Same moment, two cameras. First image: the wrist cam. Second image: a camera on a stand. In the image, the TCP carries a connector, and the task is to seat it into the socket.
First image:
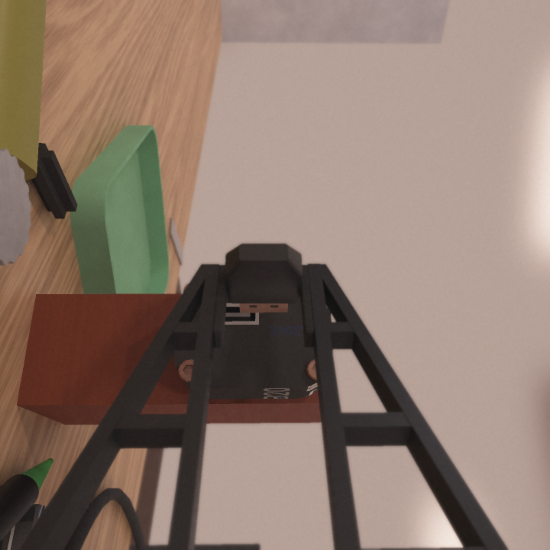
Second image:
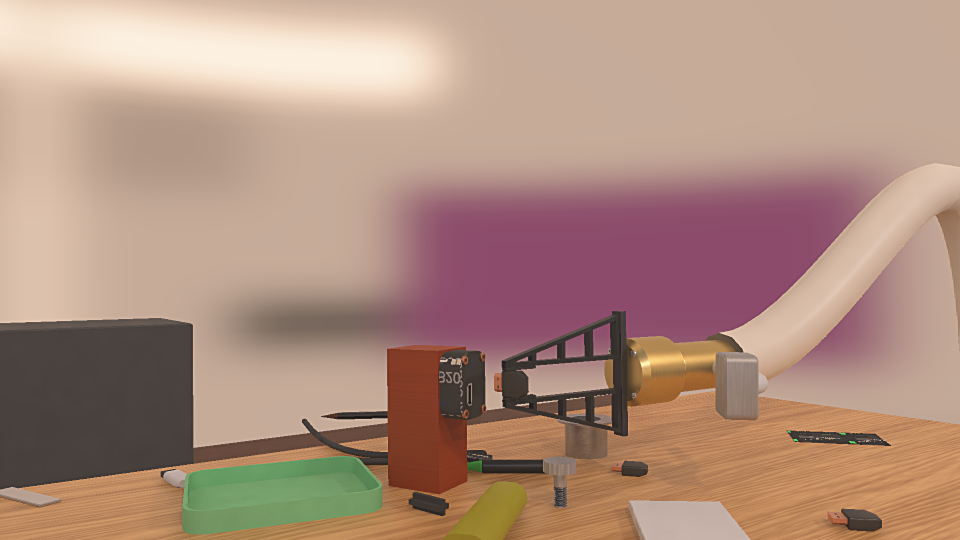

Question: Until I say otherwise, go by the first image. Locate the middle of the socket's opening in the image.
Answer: [233, 314]

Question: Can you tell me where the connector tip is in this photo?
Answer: [263, 306]

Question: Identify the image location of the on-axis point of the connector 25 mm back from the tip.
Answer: [263, 260]

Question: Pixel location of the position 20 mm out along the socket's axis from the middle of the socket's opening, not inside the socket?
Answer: [229, 292]

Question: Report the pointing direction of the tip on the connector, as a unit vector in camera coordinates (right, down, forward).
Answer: [-0.02, 0.52, 0.85]

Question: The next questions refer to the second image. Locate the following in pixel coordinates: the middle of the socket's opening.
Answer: [469, 394]

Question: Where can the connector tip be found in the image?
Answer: [495, 382]

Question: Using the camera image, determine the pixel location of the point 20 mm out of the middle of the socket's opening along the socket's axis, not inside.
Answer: [491, 396]

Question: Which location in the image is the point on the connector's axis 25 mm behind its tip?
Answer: [522, 384]

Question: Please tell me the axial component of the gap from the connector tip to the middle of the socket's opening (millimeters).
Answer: 20.7 mm

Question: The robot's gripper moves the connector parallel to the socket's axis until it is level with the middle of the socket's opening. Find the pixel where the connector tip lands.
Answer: [472, 380]

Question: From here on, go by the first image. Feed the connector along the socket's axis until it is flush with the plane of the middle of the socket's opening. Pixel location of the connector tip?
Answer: [263, 327]

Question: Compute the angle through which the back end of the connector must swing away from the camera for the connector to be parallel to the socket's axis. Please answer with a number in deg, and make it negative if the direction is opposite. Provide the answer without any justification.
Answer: -8

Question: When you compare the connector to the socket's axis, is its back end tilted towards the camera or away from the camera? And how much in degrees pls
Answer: Away, 8 degrees

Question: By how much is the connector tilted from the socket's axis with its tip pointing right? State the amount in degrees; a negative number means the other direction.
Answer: -1

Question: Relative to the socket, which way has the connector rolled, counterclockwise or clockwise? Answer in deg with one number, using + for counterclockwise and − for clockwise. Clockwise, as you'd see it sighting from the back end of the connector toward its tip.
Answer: 0

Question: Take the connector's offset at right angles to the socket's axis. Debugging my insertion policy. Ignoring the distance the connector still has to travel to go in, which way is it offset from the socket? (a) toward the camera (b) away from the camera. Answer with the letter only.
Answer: a
